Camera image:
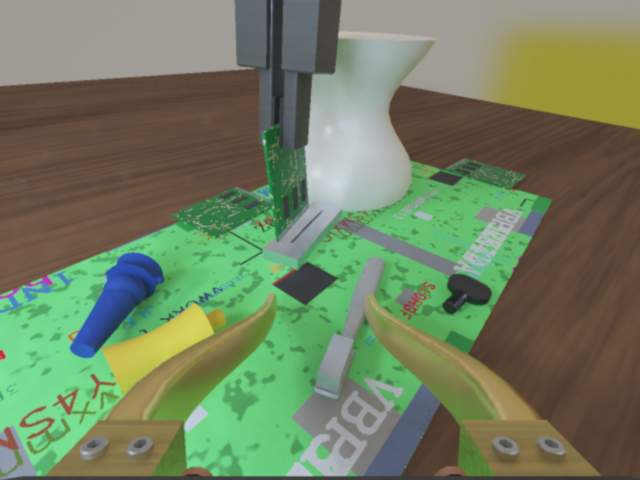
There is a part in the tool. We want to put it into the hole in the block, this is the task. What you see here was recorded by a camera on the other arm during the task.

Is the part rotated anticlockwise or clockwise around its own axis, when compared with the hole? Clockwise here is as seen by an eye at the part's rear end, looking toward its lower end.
Anticlockwise
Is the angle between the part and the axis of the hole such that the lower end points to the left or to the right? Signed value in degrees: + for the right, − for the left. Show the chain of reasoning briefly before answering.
Lower end at (294, 223)
30 mm back along its center line: (290, 181)
If it were straight, that would be at (293, 181)
The difference has a component of 3.6 px to the left
At about 1.62 px/mm, that's 3.6 / 1.62 = 2.2 mm
Its rear end leans asin(2.2 / 30) = 4° that way, so its lower end points to the right
So: 4
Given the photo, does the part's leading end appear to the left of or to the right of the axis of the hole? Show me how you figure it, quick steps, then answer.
Lower end at (294, 223), hole at (308, 225)
Gap along the axis ≈ 7.4 mm
Pushed straight in, it lands at (294, 232)
Its miss has a component of 14.0 px to the left
Scale that way ≈ 1.45 px/mm
Offset = 14.0 / 1.45 = 9.7 mm
So: Left
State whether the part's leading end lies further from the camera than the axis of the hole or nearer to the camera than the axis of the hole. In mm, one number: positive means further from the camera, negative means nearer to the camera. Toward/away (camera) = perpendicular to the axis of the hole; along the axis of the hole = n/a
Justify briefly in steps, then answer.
Lower end at (294, 223), hole at (308, 225)
Gap along the axis ≈ 7.4 mm
Pushed straight in, it lands at (294, 232)
Its miss has a component of 7.8 px nearer to the camera
Scale that way ≈ 0.76 px/mm
Offset = 7.8 / 0.76 = 10.3 mm
So: -10.3
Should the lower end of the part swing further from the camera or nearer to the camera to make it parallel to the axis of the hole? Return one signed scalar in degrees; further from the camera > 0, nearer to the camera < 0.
2
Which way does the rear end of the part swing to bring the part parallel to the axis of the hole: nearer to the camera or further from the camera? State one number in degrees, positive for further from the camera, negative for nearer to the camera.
-2
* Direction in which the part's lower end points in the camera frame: [0.04, 0.85, 0.52]
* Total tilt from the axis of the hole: 5 degrees
